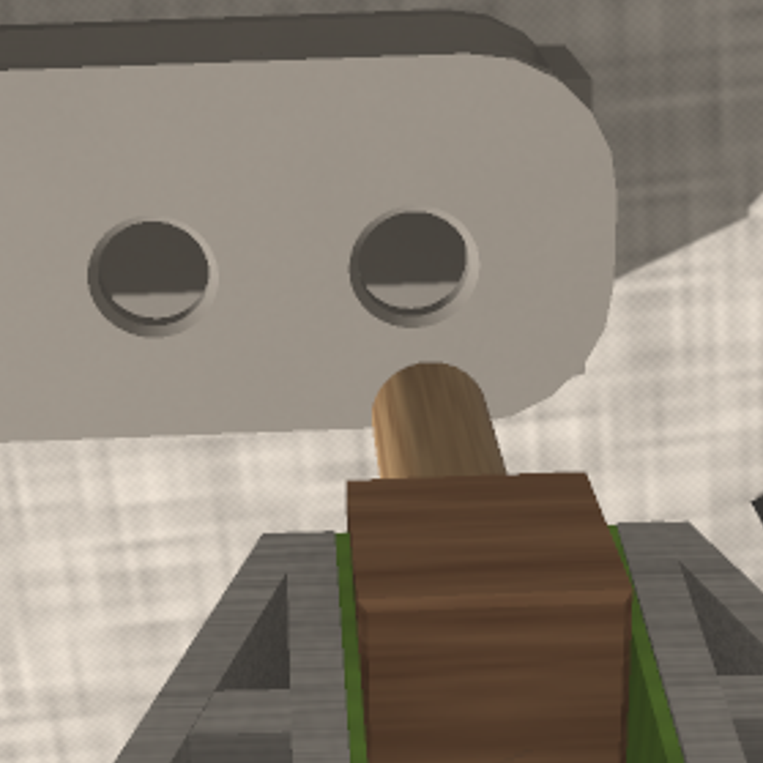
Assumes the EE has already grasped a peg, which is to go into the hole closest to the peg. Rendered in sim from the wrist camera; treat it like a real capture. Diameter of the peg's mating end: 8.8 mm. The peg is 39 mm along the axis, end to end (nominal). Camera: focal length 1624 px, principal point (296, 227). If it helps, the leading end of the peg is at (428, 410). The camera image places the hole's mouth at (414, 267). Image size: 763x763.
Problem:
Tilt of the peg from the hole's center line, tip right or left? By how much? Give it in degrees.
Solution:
0 deg
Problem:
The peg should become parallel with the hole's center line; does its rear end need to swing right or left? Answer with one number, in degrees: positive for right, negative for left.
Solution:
0
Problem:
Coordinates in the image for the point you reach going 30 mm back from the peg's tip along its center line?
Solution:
(475, 627)
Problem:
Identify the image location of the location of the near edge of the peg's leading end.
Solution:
(418, 369)
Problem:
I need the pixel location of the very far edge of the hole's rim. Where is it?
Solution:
(426, 317)
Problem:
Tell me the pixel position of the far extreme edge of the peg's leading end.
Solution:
(437, 449)
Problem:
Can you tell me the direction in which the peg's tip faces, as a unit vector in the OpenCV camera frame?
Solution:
[-0.02, -0.32, 0.95]
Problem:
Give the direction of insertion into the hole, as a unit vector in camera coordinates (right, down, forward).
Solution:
[-0.02, -0.32, 0.95]
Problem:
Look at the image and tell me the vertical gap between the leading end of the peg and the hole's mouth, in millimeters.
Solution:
31.1 mm
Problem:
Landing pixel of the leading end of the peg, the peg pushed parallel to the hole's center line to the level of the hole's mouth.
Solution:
(396, 268)
